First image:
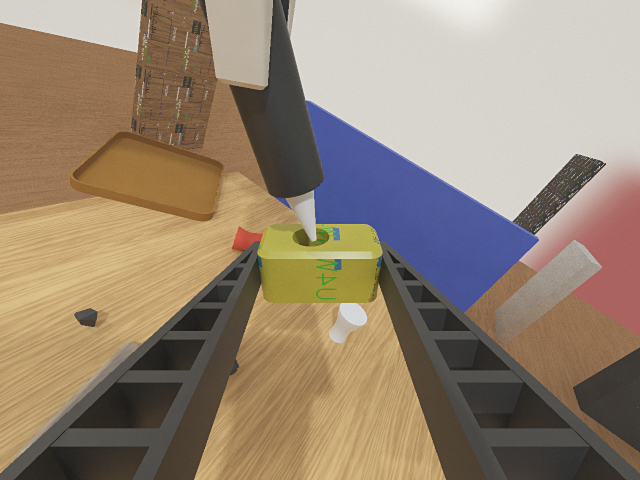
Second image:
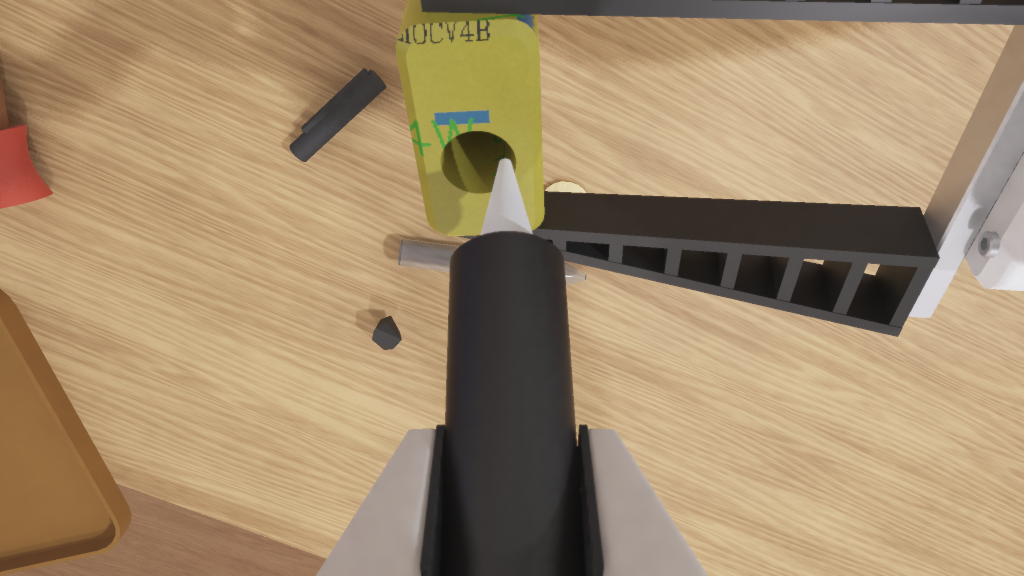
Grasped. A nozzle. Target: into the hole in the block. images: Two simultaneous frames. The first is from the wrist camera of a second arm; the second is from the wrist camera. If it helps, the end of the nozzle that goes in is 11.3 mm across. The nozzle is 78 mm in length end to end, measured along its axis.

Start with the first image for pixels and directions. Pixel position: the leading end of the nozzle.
(313, 239)

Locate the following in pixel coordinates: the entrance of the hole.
(310, 236)

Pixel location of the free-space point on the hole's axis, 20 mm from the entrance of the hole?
(310, 189)

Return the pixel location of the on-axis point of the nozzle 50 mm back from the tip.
(270, 98)

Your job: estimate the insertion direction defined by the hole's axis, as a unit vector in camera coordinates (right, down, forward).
[0.00, 0.85, 0.52]

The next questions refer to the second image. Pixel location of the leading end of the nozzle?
(505, 162)

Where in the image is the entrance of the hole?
(478, 163)

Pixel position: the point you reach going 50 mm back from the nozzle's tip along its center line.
(510, 413)

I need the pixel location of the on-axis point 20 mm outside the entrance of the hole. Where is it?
(474, 231)

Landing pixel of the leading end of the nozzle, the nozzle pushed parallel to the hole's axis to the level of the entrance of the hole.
(505, 157)

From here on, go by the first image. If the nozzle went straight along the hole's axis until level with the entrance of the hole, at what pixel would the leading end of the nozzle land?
(313, 243)

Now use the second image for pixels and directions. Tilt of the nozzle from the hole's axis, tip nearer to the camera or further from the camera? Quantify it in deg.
Nearer, 14°

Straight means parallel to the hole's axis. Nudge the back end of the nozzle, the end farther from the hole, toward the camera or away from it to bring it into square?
Toward the camera

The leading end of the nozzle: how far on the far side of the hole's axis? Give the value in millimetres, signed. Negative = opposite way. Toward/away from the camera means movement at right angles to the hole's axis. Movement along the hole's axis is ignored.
-2

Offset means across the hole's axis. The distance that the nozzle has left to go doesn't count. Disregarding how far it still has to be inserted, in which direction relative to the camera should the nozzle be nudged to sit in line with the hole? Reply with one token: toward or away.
away

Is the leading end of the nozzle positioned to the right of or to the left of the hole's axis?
Right

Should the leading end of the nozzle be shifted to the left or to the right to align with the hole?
Left

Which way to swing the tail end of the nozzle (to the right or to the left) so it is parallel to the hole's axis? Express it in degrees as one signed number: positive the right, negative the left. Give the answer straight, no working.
-2

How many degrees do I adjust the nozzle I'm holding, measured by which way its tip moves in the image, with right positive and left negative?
2°

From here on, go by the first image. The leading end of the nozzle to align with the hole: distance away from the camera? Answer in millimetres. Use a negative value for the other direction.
5

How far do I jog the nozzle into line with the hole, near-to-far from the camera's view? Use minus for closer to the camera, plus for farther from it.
+5 mm
